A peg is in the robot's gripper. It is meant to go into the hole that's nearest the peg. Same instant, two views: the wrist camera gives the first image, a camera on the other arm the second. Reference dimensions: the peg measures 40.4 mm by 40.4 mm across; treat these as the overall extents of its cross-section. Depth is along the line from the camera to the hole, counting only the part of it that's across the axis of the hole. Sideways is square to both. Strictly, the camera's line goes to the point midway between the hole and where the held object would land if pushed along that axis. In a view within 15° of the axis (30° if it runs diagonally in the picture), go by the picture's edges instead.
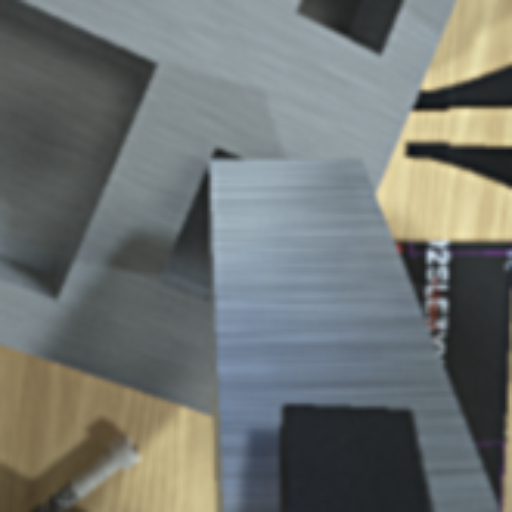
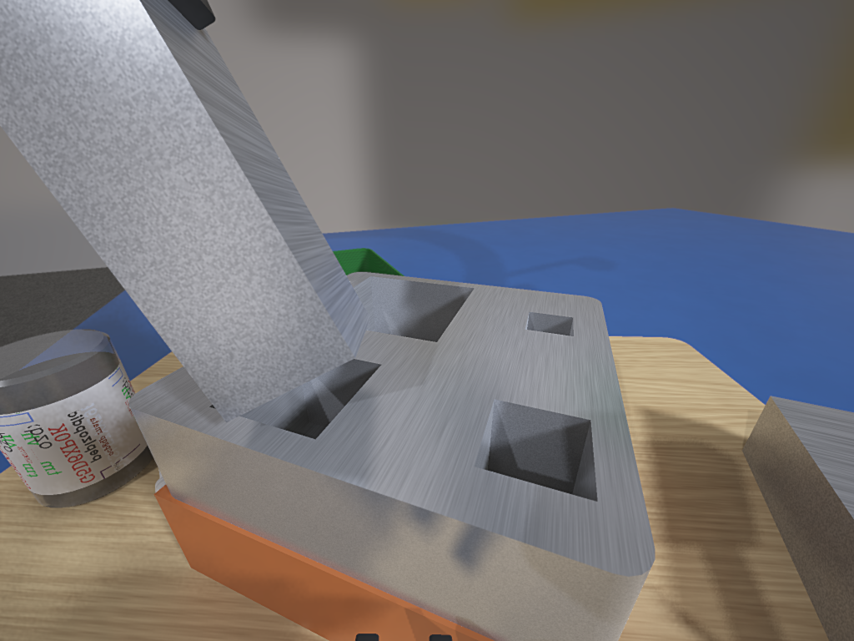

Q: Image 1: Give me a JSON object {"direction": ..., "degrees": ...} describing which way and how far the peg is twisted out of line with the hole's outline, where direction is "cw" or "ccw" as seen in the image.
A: {"direction": "ccw", "degrees": 26}

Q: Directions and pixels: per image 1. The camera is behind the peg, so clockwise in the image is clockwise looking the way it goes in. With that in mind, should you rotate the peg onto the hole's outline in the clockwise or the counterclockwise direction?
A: Rotate it in the clockwise direction.

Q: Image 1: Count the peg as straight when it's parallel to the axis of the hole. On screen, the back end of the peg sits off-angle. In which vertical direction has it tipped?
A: Down

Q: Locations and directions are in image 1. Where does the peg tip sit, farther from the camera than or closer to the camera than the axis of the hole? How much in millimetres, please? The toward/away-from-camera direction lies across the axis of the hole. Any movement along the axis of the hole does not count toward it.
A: Farther, 3 mm

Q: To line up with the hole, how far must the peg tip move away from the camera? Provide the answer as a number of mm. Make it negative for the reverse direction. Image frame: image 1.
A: -3

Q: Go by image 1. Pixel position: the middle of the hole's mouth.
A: (252, 241)

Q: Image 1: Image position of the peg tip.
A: (283, 225)

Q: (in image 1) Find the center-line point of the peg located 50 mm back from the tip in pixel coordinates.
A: (304, 342)

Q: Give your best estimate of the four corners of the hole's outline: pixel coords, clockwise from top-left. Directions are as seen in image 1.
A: (215, 146), (341, 202), (287, 332), (158, 282)

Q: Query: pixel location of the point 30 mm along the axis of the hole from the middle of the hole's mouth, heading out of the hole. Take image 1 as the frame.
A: (281, 255)

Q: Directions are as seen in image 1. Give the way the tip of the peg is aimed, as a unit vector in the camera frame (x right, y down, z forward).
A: [-0.08, -0.50, 0.86]

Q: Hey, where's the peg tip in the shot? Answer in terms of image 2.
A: (309, 362)

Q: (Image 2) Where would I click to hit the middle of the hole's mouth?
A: (302, 383)

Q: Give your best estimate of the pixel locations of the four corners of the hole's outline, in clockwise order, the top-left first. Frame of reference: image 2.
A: (209, 406), (294, 346), (381, 364), (315, 439)

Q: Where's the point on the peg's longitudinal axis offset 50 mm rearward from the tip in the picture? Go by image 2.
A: (217, 219)

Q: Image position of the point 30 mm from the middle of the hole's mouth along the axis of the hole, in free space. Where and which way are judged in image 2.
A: (287, 305)

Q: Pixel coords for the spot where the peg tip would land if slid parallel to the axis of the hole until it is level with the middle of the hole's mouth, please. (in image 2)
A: (315, 392)

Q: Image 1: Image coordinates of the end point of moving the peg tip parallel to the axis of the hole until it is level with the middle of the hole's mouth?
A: (271, 221)
